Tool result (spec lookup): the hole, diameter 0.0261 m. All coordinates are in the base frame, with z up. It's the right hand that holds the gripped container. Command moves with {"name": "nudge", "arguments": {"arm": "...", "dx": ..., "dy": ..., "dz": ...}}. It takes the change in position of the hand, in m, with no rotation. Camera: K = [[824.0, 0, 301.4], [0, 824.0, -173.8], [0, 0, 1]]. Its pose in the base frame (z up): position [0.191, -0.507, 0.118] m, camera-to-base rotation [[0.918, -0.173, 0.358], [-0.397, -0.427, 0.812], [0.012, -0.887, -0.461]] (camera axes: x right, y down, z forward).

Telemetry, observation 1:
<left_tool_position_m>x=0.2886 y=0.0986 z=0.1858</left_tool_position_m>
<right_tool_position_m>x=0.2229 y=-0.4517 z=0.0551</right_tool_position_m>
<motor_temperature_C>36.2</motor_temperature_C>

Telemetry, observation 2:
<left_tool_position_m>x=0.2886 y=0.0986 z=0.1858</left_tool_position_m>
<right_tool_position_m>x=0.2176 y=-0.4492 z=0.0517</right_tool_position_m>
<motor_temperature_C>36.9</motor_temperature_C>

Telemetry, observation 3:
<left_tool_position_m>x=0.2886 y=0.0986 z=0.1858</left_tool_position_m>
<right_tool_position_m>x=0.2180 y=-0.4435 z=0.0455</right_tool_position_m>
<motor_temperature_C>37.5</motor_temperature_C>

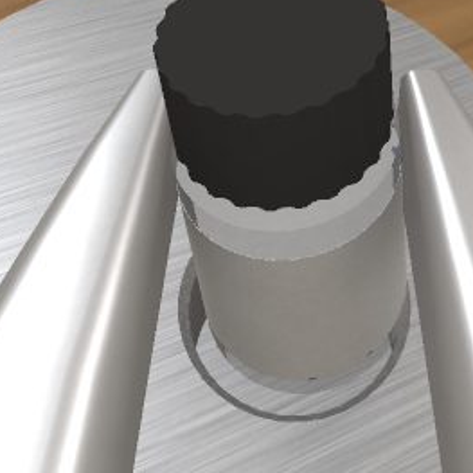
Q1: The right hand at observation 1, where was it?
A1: x=0.2229 y=-0.4517 z=0.0551
